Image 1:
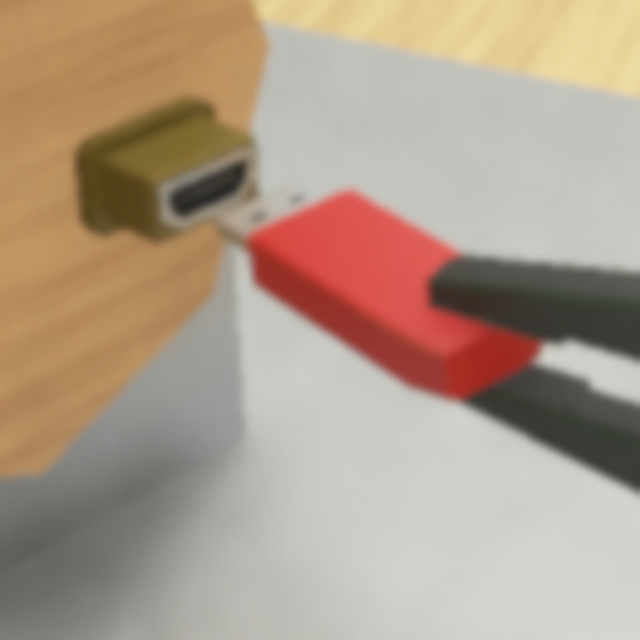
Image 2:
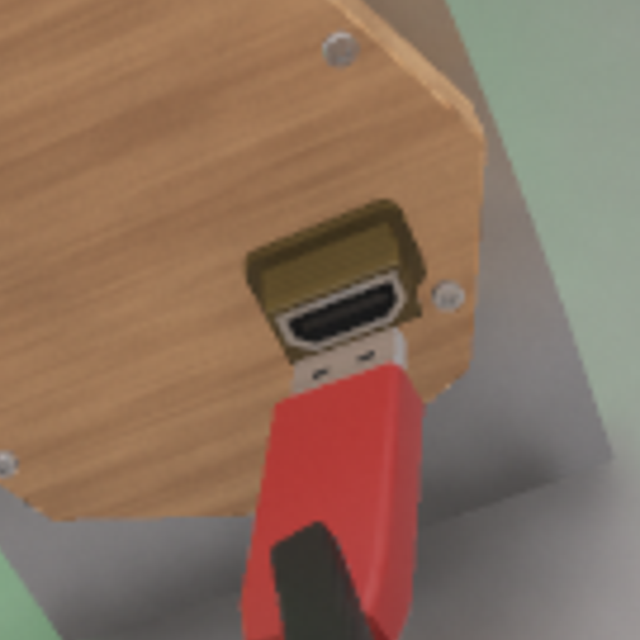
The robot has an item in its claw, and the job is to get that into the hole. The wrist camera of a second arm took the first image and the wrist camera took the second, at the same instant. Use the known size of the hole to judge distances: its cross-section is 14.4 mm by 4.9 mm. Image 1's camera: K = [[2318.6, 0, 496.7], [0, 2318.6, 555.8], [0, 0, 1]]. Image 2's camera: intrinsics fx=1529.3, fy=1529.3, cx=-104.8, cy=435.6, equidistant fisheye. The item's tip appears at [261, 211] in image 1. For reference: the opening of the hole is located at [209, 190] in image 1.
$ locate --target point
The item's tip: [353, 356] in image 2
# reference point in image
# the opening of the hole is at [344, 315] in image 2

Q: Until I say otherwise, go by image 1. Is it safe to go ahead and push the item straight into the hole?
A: No. Tilt the item's rear end 6° toward the top of the picture and 9° away from the viewer, pivoting on its tip. Turn it 6° clockwise, as seen from its rear end. Then slide it straight in.
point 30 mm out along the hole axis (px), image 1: [380, 260]
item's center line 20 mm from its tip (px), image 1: [354, 268]
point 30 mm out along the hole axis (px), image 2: [371, 462]
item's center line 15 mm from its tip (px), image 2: [345, 438]
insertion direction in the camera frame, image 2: [0.13, -0.61, 0.78]
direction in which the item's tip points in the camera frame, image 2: [0.29, -0.66, 0.69]
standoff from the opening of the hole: 9.3 mm
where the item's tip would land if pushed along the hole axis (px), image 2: [345, 315]
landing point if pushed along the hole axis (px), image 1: [210, 190]
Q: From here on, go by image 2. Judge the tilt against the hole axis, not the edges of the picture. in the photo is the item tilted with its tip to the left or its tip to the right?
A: right
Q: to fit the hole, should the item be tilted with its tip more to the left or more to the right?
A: left
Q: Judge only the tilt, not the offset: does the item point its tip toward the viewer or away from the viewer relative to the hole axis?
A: toward
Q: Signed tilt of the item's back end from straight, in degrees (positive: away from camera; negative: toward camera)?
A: +2°
